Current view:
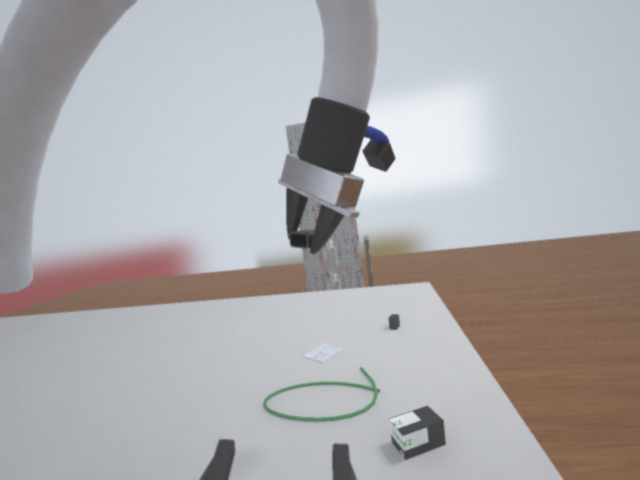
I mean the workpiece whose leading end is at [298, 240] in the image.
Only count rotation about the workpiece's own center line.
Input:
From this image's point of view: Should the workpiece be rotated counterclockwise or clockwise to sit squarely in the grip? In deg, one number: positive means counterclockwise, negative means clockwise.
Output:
-20
